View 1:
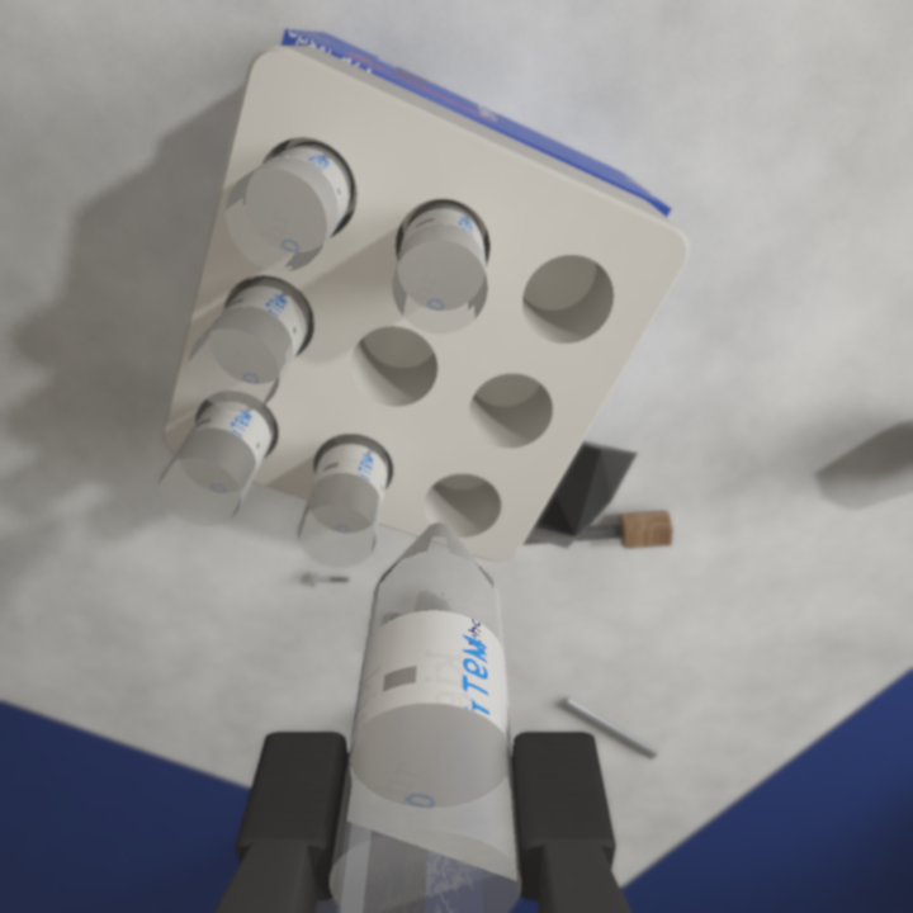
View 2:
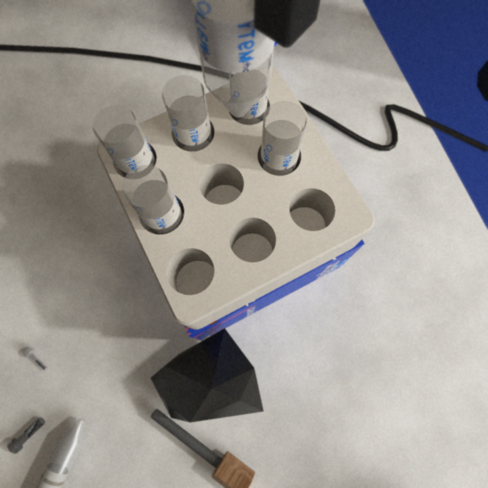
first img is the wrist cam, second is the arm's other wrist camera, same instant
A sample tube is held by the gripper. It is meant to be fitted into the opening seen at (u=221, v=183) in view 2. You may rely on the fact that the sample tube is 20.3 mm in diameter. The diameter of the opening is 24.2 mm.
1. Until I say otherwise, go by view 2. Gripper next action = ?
Move the sample tube 10.2 mm left and 9.6 mm to the far side. Then push it straight in.
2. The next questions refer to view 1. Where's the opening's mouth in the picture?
(394, 367)
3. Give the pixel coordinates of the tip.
(438, 533)
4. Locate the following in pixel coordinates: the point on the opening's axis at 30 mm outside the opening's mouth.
(384, 417)
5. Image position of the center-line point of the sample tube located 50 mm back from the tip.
(429, 785)
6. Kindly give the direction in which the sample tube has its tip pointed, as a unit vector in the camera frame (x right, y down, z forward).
[0.00, -0.50, 0.86]
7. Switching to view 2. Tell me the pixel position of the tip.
(238, 111)
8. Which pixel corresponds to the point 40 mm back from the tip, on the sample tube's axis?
(234, 10)
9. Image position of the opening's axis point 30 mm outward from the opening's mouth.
(217, 156)
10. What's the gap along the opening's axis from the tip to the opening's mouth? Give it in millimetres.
76.7 mm
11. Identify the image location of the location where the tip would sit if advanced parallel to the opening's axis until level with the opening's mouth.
(242, 198)
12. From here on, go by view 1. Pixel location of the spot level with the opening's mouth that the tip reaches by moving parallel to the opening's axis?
(445, 366)
